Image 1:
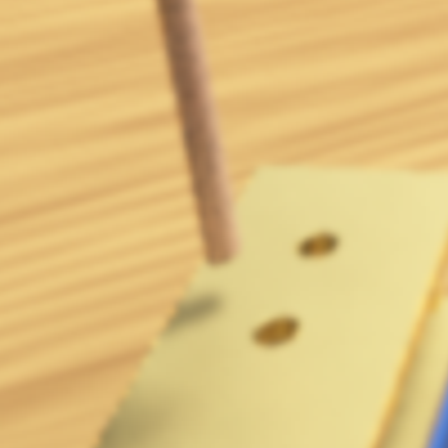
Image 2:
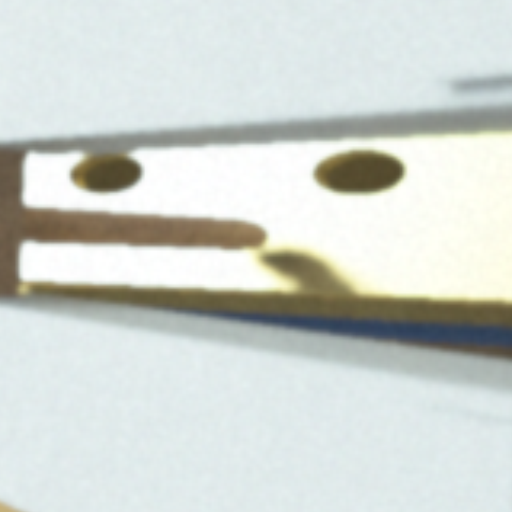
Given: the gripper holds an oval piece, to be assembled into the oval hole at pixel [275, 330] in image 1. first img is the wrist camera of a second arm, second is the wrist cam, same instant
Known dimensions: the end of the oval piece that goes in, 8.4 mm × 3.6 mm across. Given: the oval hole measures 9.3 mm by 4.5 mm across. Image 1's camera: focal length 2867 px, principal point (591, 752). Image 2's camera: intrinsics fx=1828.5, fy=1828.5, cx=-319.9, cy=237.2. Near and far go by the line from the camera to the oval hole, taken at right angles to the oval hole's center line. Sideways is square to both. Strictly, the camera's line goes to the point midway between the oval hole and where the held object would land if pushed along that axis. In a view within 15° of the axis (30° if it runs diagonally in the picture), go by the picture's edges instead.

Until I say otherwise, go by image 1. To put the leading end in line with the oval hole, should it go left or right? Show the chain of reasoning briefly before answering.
Leading end at (224, 253), oval hole at (275, 330)
Gap along the axis ≈ 4.7 mm
Pushed straight in, it lands at (226, 294)
Its miss has a component of 48.2 px left
Scale that way ≈ 9.43 px/mm
Offset = 48.2 / 9.43 = 5.1 mm
Answer: right
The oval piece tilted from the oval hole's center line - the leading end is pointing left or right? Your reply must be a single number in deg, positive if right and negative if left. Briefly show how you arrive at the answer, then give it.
Leading end at (224, 253)
20 mm back along its center line: (189, 69)
If it were straight, that would be at (216, 69)
The difference has a component of 28.0 px left
At about 9.67 px/mm, that's 28.0 / 9.67 = 2.9 mm
Its rear end leans asin(2.9 / 20) = 8° that way, so its leading end points right
Answer: +8
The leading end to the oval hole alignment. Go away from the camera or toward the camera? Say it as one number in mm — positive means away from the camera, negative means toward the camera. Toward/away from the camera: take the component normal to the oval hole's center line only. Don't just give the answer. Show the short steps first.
Image 1: leading end at (224, 253), oval hole at (275, 330)
Image 2: leading end at (231, 234), oval hole at (358, 172)
Let g be the gap along the axis, d the offset away from image 1's camera, and s the offset to the right in image 1
s ≈ -5.1 mm
In image 1 it looks 8.3 mm out along the axis: 0.94 g + 0.35 d = 8.3
In image 2 it looks 7.9 mm out along the axis: 0.46 g + 0.74 d + 0.5 s = 7.9
Solving: g = 4.6 mm, d = 11.2 mm
Answer: -11.2
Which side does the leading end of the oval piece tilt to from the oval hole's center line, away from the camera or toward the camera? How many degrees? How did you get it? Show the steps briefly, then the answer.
If it were straight, the oval piece would be seen about 71° from end-on
It's seen about 74° from end-on
Its rear end leans 74 - 71 = 3° away from the camera, so its leading end points toward the camera
Answer: toward, 3°
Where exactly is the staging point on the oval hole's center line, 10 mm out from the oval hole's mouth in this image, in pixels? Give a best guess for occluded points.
(272, 238)
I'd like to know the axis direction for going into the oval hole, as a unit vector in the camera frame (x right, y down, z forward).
[-0.02, 0.88, 0.48]
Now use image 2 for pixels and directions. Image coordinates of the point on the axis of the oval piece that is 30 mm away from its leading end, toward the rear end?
(58, 226)
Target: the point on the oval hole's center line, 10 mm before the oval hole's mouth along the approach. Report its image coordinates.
(311, 151)
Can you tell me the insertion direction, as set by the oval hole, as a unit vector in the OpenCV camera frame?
[0.70, 0.17, 0.70]
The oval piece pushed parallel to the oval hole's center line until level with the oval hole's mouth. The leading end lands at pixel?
(253, 242)
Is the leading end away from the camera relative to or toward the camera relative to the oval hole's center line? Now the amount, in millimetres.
away, 7.1 mm
